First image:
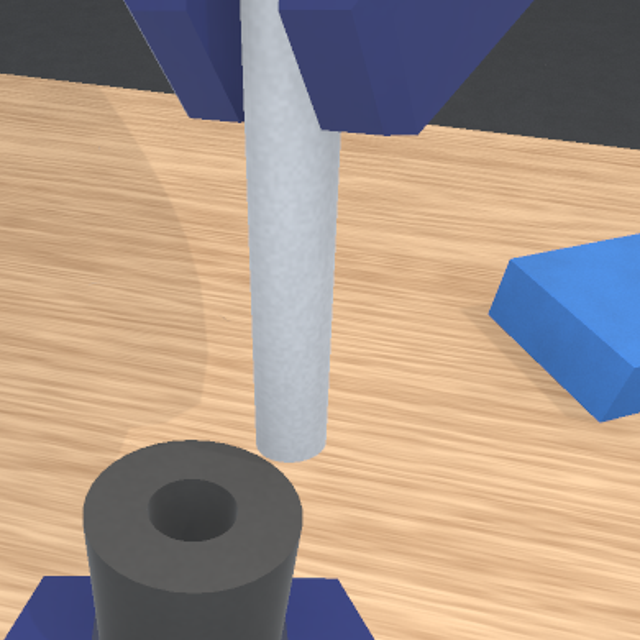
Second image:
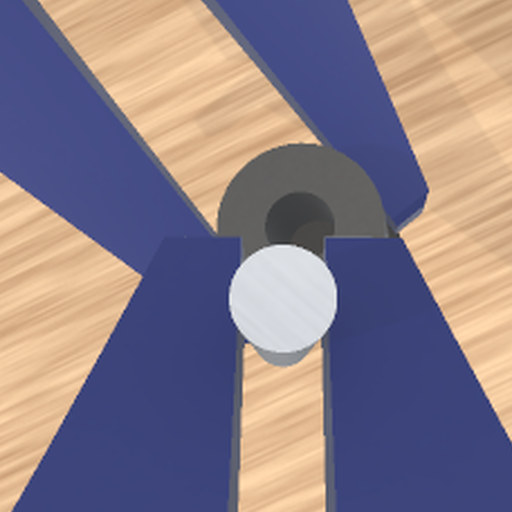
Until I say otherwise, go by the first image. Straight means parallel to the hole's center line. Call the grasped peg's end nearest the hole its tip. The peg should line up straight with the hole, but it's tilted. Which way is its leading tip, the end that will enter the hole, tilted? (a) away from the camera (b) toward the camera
b
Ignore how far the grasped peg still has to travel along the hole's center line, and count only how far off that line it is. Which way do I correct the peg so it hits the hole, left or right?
left
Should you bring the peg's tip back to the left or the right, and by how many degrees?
The left, 7°
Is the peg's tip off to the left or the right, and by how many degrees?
The right, 7°
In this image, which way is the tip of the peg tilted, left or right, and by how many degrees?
Right, 7 degrees
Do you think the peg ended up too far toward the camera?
No
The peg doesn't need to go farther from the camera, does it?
No, it doesn't.
